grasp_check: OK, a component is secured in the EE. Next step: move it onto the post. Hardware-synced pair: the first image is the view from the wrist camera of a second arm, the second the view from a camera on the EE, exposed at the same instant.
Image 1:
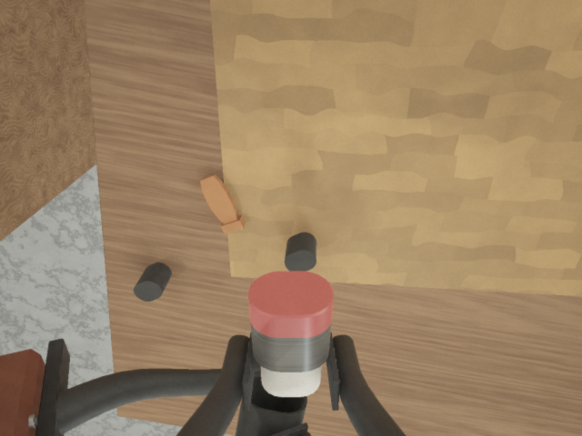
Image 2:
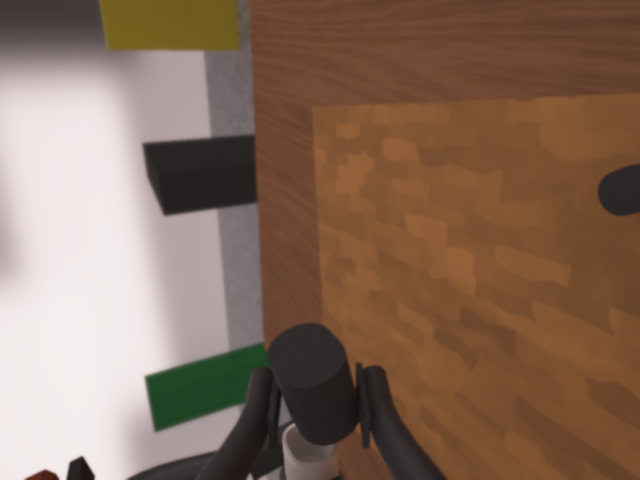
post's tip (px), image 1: (291, 376)
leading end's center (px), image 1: (275, 393)
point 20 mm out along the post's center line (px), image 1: (291, 409)
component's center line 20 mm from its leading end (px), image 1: (267, 433)
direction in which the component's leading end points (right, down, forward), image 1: [0.18, -0.94, -0.28]
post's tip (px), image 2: (309, 441)
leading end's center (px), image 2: (324, 409)
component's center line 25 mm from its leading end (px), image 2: (306, 356)
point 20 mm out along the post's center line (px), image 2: (305, 391)
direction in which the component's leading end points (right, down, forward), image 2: [0.21, 0.83, 0.51]
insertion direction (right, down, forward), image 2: [0.06, 0.96, 0.28]
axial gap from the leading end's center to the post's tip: 16 mm
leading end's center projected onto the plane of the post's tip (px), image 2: (326, 449)
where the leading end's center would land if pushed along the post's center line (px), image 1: (274, 367)
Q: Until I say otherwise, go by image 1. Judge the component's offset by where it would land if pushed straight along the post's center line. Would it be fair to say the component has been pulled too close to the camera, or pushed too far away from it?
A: pushed
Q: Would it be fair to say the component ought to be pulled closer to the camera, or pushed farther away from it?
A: pulled
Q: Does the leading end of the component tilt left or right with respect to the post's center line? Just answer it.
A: right
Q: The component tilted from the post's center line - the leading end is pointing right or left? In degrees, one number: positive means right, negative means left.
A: 10.8
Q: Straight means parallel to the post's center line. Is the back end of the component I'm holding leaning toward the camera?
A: Yes.
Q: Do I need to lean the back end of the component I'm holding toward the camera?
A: No.
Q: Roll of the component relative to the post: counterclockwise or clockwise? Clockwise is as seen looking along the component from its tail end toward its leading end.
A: counterclockwise
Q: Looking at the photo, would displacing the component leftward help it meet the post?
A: No
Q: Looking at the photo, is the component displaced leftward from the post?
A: Yes
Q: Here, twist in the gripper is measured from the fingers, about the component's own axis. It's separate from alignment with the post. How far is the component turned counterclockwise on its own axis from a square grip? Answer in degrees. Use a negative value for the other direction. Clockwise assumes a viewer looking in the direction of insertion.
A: 28.8
